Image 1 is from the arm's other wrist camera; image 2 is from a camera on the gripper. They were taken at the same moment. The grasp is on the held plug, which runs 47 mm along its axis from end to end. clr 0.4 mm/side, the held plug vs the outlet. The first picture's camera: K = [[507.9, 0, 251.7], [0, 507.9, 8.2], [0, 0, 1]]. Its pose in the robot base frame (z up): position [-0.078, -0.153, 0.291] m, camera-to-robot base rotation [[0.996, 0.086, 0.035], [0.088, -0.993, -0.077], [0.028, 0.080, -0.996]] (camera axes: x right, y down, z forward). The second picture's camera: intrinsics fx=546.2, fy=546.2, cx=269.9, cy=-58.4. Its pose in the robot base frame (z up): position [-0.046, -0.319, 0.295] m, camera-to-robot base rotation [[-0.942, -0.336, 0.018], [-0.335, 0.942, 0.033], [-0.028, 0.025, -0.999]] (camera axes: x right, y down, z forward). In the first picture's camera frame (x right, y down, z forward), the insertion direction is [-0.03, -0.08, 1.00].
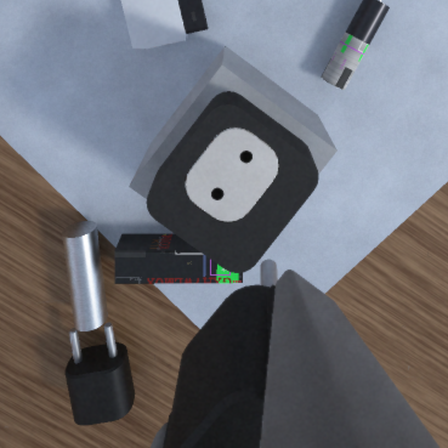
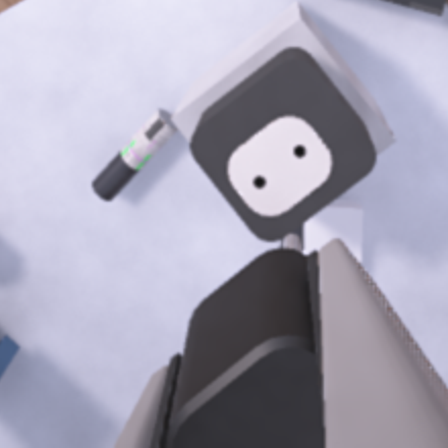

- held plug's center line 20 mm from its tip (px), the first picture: (245, 351)
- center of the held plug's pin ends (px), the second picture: (261, 266)
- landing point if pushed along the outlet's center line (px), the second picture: (269, 154)

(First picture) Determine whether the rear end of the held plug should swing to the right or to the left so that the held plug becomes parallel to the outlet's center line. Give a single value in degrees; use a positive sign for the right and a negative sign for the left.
2.2

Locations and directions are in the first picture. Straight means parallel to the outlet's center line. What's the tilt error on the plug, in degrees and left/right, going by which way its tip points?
2.2° right

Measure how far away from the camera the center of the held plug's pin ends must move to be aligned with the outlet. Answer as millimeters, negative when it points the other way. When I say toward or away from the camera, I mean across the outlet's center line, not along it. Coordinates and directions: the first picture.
-3.7

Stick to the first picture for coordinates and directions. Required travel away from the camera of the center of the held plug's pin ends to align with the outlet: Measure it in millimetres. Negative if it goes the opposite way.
-3.7
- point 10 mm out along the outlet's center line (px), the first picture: (231, 186)
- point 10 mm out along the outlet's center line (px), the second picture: (279, 179)

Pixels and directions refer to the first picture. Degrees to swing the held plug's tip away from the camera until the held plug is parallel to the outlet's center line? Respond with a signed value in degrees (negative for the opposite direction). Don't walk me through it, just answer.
2.7

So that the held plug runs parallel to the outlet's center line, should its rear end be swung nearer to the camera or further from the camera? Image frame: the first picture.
nearer
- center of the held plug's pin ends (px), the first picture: (246, 291)
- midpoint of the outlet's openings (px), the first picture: (231, 175)
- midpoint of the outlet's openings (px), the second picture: (279, 166)
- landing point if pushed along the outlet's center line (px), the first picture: (243, 184)

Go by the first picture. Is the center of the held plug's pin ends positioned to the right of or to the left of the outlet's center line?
right

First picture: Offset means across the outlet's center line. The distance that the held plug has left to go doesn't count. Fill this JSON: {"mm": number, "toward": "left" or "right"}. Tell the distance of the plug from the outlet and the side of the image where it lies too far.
{"mm": 4.8, "toward": "right"}

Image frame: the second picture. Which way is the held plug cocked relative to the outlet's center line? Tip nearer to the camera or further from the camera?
further
